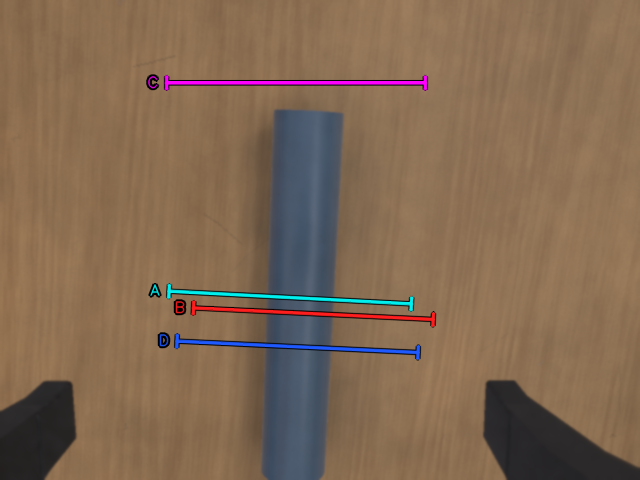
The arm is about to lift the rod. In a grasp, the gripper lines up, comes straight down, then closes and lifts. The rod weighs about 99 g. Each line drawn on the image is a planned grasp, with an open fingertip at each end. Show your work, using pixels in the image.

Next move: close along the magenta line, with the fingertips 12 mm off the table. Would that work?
Open fingertips: [166, 82] and [425, 82]
Way in: clear.
Between the pads: nothing. They close 4 mm to the side of it.
Answer: No.
